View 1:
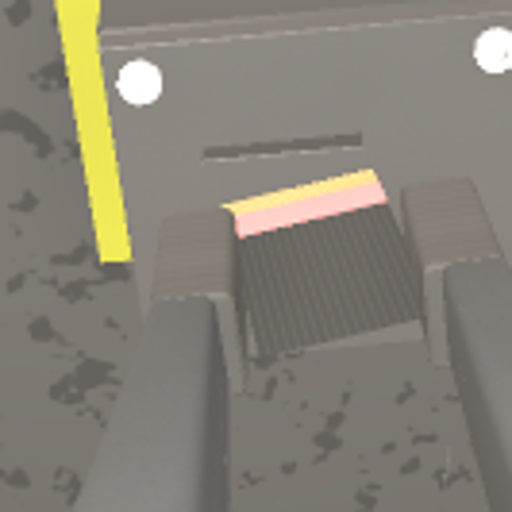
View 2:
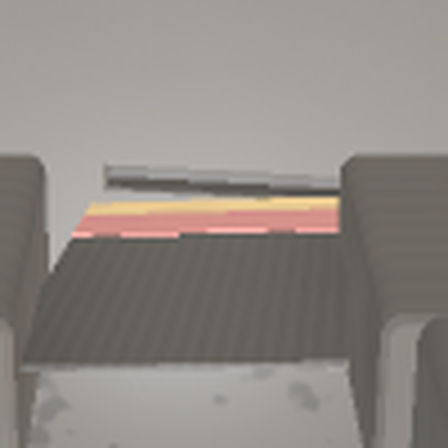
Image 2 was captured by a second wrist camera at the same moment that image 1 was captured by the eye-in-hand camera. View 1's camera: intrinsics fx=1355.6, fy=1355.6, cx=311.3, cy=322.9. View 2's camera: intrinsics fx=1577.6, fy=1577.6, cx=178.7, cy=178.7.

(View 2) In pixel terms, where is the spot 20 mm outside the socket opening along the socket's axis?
(237, 249)
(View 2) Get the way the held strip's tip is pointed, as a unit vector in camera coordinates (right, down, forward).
[0.11, -0.26, 0.96]
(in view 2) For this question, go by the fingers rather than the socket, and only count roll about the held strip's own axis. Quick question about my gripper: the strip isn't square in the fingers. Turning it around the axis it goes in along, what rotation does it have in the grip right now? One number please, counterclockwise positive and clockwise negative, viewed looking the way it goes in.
3.5°
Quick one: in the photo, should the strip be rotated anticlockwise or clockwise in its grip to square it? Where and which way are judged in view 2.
It should be rotated clockwise in its grip.
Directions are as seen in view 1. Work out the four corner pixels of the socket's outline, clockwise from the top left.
(203, 149), (361, 135), (361, 146), (204, 160)
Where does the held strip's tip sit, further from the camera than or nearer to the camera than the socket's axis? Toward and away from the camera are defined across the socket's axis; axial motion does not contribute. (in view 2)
Nearer
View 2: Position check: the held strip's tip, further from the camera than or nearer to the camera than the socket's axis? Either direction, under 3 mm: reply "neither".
neither
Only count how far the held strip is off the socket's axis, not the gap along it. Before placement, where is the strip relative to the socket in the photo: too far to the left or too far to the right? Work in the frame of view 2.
It's too far to the left.
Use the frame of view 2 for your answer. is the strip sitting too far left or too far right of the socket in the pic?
too far left
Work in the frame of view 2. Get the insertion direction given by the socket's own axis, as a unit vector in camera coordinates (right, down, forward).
[0.02, -0.27, 0.96]
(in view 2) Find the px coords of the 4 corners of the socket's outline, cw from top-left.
(106, 167), (362, 181), (361, 201), (105, 187)
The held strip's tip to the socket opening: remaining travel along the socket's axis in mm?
11.3 mm
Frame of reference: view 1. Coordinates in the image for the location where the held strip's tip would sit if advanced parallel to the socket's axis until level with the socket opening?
(292, 155)
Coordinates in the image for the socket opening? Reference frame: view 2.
(234, 184)
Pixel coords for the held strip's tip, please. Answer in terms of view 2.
(220, 203)
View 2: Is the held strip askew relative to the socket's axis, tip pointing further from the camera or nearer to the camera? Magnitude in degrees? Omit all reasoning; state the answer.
Further, 1.1°
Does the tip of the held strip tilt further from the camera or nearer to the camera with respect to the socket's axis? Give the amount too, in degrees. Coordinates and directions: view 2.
Further, 1.1°
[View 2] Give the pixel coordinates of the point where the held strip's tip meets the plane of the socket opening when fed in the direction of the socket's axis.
(220, 169)
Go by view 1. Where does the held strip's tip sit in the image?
(297, 189)
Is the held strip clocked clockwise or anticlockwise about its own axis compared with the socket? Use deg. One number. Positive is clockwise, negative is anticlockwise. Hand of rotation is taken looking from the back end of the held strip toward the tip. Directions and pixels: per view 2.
-6.5
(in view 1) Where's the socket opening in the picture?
(282, 147)
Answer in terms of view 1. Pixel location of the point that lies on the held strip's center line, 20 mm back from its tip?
(321, 256)
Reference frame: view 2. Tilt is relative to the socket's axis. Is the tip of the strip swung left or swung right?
It's swung right.
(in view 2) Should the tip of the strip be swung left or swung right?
It should be swung left.
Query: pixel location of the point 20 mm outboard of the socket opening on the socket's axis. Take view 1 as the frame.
(290, 209)
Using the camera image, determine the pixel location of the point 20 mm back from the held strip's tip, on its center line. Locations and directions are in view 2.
(198, 273)
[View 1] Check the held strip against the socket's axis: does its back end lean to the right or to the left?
Right
